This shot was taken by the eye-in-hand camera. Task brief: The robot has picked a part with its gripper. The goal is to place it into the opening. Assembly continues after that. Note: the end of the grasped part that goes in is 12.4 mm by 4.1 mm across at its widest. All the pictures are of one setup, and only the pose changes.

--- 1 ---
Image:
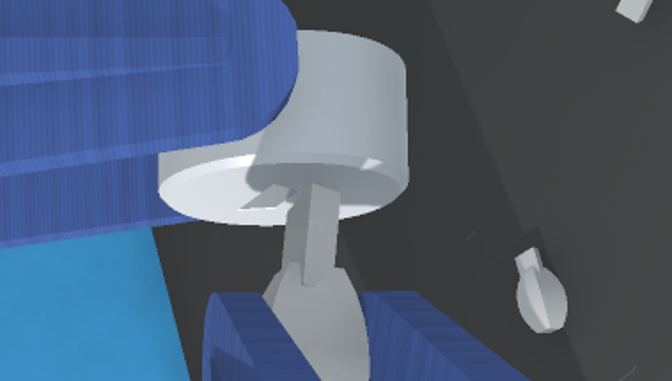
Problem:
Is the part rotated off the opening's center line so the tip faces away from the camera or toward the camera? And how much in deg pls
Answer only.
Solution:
Away, 2°

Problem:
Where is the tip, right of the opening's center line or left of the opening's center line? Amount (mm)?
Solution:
Right, 6 mm

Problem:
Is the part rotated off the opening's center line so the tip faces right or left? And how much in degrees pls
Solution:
Right, 6°

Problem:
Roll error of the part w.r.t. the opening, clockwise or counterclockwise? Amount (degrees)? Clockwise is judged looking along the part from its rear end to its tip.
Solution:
Counterclockwise, 9°

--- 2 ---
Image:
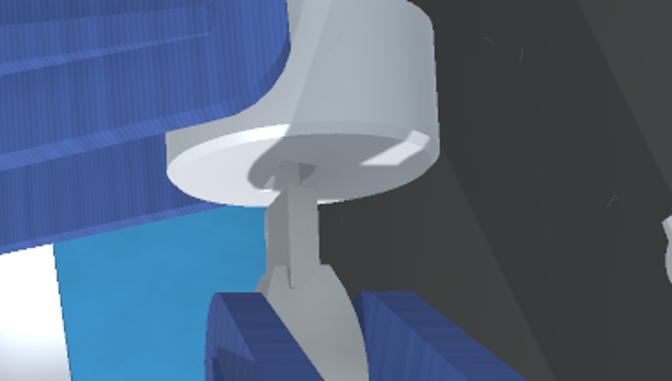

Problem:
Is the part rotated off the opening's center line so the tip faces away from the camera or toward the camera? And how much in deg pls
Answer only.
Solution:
0°

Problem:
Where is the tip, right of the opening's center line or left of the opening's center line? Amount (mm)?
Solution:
0 mm

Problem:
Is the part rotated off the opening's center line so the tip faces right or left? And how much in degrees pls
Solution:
0°

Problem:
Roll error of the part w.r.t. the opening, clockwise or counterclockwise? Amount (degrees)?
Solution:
0°

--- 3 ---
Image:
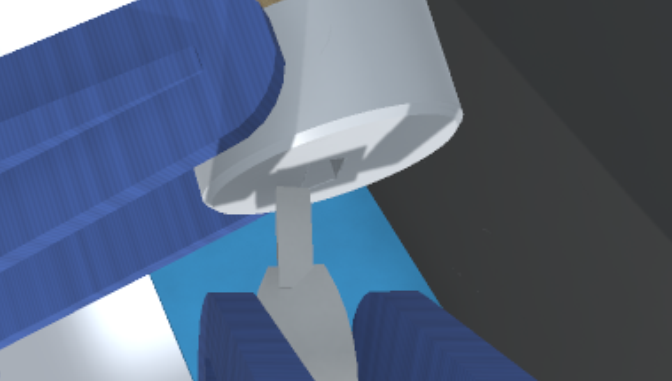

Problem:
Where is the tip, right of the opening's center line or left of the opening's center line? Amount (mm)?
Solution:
Left, 4 mm

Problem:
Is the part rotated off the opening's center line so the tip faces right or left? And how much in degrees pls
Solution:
Right, 13°

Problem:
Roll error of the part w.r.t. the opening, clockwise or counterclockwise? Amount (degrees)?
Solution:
Counterclockwise, 4°
